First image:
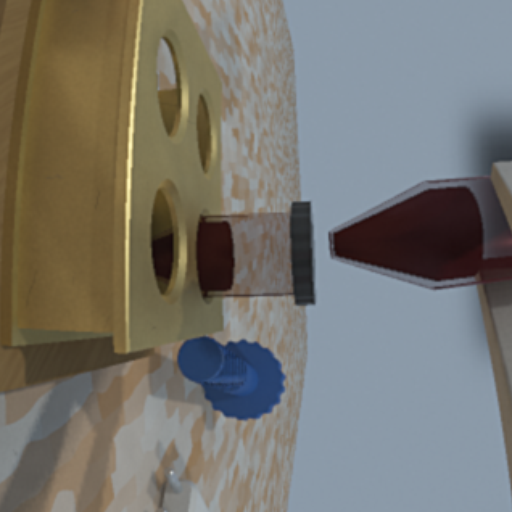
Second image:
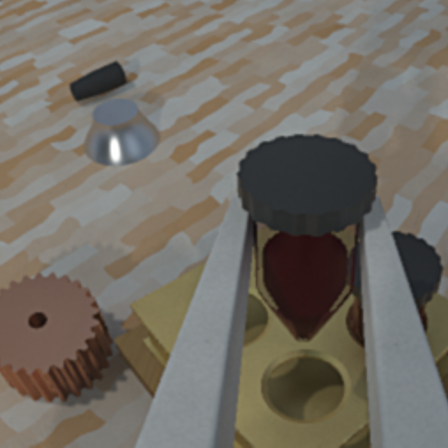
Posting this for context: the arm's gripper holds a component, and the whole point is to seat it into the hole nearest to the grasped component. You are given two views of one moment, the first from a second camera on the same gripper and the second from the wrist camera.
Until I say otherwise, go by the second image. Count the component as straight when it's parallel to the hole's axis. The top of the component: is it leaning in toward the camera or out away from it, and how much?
Out away from the camera, 5 degrees
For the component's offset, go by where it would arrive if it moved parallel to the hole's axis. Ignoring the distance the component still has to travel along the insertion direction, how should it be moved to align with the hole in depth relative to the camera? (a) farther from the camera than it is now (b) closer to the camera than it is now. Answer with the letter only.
a
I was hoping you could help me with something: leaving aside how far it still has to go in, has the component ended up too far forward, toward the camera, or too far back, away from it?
forward
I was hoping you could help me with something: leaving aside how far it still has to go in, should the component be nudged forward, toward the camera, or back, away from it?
back
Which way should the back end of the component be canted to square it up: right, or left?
It should be canted left.
